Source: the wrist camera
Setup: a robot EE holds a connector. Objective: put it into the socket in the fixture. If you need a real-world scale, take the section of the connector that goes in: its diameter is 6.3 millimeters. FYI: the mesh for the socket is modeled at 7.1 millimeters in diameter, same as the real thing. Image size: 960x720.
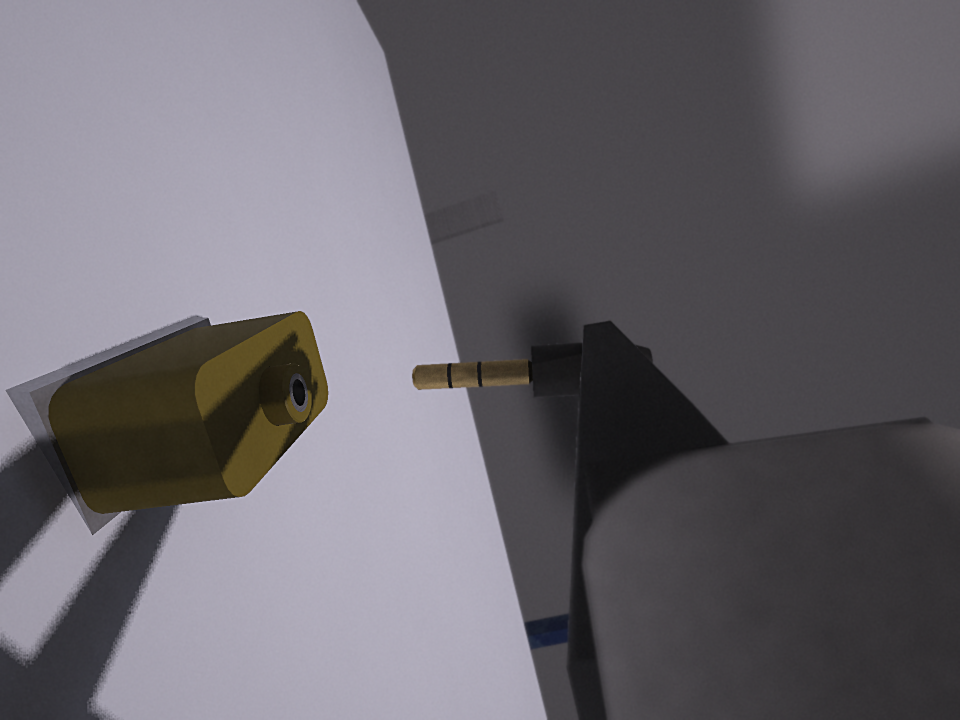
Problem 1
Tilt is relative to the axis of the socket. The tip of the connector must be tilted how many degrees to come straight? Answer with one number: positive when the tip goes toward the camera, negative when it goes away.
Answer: -2°
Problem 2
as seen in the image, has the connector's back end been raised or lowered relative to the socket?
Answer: it's been lowered.
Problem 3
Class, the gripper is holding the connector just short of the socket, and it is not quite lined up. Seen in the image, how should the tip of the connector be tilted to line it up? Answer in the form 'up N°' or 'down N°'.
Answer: down 5°
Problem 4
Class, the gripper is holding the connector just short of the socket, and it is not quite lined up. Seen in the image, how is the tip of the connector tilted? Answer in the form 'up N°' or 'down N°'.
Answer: up 5°
